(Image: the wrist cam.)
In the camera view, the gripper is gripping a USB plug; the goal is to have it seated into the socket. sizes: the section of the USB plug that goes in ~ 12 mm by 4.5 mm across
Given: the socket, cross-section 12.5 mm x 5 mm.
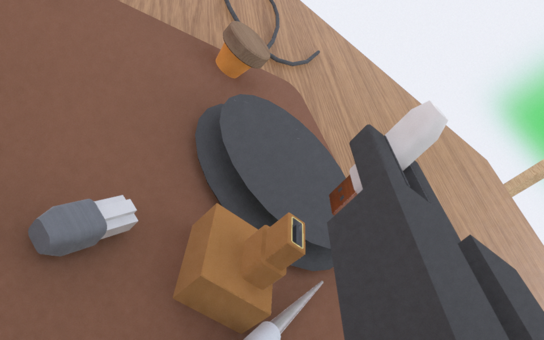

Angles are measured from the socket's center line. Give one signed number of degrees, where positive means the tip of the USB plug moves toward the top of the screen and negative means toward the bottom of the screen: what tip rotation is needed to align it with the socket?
6

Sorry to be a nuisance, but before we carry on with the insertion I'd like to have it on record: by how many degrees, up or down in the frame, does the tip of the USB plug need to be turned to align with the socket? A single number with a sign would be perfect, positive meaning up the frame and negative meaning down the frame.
+6°

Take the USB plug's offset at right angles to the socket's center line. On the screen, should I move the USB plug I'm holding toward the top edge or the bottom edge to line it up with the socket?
top

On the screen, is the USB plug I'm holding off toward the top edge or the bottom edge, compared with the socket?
bottom

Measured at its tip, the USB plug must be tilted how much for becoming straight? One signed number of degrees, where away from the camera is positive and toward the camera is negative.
+4°

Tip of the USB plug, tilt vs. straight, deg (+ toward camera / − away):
4°

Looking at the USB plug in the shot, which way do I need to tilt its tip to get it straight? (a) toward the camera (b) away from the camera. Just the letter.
b
